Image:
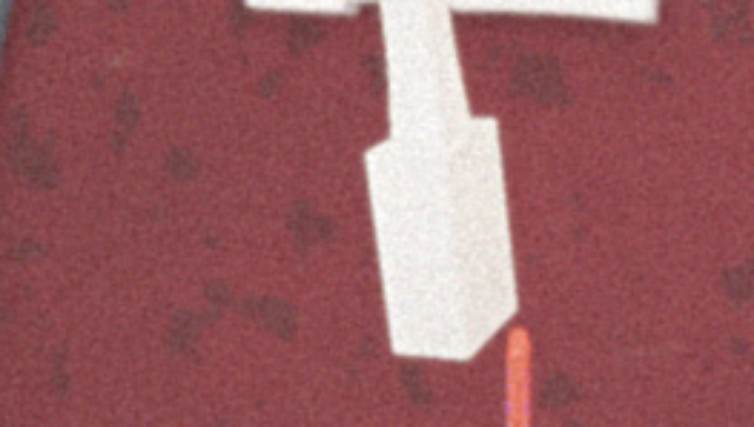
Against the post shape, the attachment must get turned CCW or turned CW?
CCW
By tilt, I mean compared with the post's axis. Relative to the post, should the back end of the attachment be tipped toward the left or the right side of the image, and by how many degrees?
Toward the right side, 5 degrees
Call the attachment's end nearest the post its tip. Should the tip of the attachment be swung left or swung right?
It should be swung left.
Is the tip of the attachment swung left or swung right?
It's swung right.
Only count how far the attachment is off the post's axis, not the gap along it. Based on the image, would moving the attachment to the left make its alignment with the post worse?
Yes
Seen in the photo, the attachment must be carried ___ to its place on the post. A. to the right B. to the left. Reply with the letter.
A
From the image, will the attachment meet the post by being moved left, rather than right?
No
